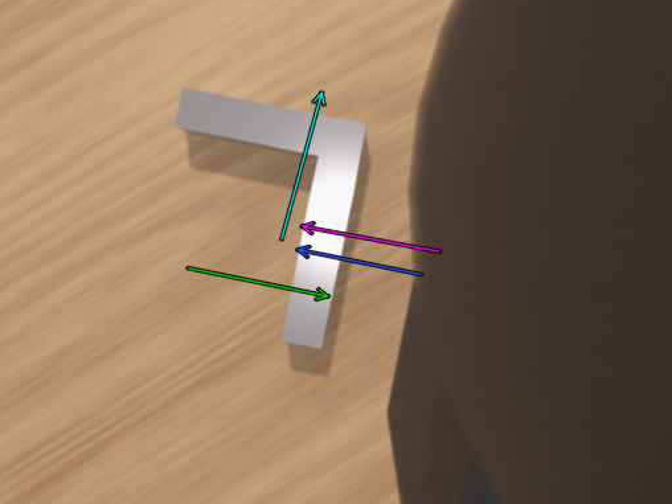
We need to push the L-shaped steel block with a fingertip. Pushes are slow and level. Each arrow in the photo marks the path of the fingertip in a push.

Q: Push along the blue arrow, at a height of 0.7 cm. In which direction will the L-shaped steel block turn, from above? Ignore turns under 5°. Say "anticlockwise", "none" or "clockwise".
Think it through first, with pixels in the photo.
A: The push goes from [421, 274] to [298, 249].
In the photo, it goes mostly left.
The center of mass is at [297, 189].
The push's line passes below the center of mass.
Pushing left, below the center of mass, turns it clockwise.
Answer: clockwise
